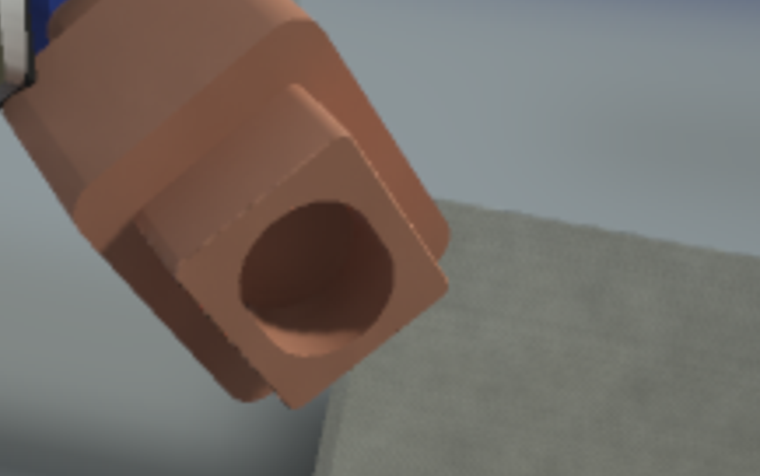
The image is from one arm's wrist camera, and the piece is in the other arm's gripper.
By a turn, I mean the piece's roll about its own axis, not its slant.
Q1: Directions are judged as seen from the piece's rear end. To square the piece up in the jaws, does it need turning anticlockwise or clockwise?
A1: clockwise

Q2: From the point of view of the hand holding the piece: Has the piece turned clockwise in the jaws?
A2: no

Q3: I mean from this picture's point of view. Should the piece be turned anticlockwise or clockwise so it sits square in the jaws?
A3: anticlockwise

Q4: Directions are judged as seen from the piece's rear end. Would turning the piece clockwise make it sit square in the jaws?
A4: yes
